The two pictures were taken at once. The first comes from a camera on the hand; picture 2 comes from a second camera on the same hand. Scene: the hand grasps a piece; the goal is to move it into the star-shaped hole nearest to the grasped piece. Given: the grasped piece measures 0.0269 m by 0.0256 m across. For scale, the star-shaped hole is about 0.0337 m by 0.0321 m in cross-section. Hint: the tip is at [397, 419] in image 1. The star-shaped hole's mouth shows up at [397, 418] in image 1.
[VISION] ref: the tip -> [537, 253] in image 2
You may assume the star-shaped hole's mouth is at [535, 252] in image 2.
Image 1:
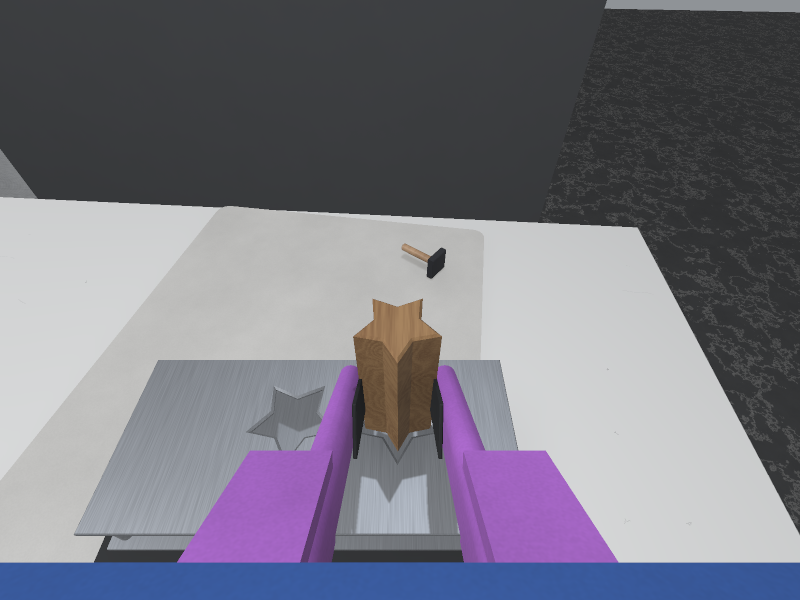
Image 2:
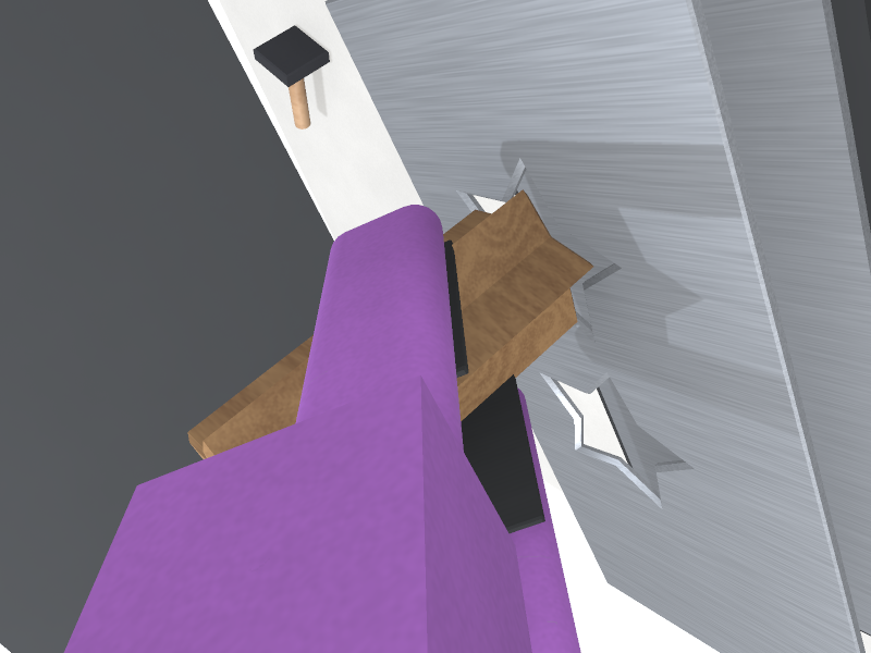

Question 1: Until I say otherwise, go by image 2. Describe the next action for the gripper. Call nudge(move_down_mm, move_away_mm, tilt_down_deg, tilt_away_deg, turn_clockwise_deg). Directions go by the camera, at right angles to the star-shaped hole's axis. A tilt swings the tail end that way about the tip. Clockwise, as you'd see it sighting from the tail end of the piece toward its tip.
nudge(-0.2, 0.6, 0, 0, 0)
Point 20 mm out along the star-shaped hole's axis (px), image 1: [397, 394]
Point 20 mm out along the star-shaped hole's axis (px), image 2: [453, 321]
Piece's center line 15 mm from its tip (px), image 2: [476, 304]
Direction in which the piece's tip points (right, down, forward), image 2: [0.72, -0.60, 0.36]
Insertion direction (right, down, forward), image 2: [0.72, -0.60, 0.36]
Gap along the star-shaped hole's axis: 0.2 mm
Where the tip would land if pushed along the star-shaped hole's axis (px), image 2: [537, 252]
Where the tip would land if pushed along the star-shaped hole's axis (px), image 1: [397, 419]
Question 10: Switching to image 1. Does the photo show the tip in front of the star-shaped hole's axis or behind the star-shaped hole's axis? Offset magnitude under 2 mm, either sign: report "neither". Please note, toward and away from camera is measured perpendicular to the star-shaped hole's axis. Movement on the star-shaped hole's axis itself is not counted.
neither
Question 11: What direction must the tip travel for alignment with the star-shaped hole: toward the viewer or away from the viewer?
Away
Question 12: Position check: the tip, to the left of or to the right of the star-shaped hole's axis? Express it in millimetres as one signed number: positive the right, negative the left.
0.2
